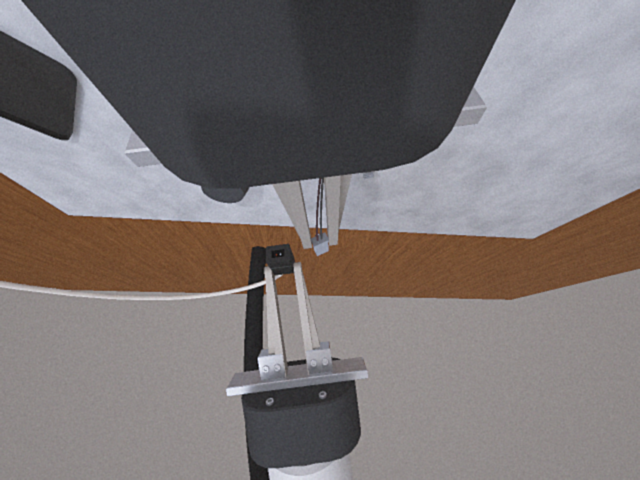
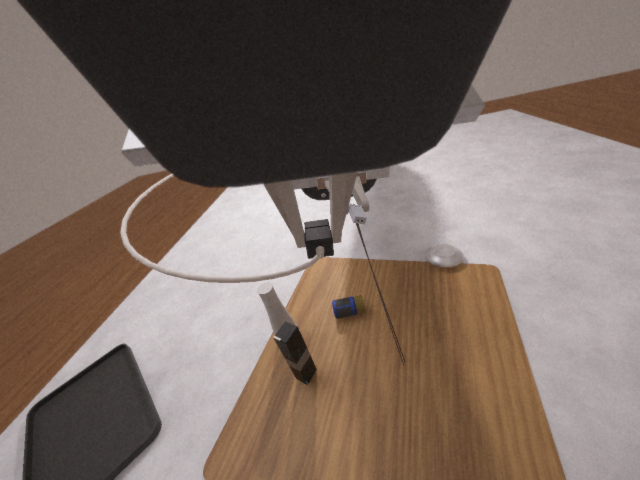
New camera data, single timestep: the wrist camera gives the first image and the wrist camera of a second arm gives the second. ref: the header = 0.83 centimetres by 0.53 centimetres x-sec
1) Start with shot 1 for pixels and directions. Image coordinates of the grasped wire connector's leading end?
x=321, y=250

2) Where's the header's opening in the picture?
x=278, y=253

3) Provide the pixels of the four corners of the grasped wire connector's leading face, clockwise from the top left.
x=314, y=249, x=325, y=244, x=328, y=251, x=317, y=256

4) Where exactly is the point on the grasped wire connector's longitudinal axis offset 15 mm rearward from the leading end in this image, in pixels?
x=319, y=240

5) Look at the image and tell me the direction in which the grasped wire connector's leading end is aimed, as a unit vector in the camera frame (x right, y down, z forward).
[0.06, 0.41, 0.91]

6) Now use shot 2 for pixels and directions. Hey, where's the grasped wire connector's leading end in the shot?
x=360, y=220

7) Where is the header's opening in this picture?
x=317, y=228

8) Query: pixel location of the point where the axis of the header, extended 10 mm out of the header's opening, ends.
x=316, y=221

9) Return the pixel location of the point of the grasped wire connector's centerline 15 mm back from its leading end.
x=355, y=209

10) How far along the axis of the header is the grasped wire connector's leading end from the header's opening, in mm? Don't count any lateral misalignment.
0.4 mm

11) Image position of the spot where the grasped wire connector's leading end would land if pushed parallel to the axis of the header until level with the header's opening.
x=360, y=220

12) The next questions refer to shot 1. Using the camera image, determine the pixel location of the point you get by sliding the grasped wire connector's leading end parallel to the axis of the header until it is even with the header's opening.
x=321, y=250

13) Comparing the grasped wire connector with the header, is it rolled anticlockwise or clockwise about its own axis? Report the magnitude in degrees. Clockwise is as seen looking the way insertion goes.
Anticlockwise, 17.8°

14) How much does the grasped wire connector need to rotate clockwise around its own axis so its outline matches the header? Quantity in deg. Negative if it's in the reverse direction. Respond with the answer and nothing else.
17.8

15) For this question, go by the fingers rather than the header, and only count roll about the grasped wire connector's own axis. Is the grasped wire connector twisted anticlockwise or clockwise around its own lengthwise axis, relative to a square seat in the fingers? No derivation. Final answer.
Anticlockwise

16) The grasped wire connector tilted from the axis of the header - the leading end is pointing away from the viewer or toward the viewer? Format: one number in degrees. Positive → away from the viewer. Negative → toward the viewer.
2.7
